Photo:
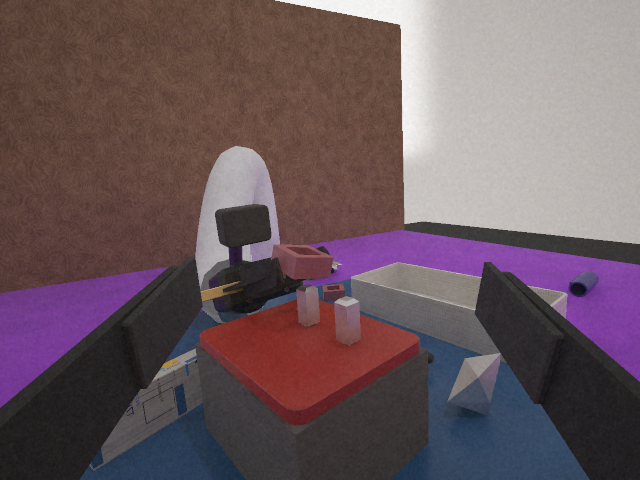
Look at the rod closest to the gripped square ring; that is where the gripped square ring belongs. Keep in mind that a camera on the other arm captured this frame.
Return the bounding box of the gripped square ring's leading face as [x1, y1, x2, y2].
[269, 263, 330, 279]
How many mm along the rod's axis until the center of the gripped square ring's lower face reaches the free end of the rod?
8.8 mm
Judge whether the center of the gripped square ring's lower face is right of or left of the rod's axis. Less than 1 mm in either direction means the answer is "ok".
left
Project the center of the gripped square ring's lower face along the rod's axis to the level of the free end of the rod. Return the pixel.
[300, 283]
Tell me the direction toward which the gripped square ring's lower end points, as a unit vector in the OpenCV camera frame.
[-0.19, 0.96, 0.19]
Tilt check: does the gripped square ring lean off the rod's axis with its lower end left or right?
left
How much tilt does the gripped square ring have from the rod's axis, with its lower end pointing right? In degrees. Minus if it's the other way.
-14
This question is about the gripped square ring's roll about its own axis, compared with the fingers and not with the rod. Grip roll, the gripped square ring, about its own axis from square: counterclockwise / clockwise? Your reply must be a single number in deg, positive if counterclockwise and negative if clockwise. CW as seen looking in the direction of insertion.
5
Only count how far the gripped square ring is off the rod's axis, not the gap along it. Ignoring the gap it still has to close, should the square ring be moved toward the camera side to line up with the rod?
Yes
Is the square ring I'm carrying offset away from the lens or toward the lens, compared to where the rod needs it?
It's offset away from the lens.
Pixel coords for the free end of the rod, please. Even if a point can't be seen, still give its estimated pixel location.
[306, 285]
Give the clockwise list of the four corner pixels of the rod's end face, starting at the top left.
[300, 286], [307, 283], [313, 285], [305, 288]
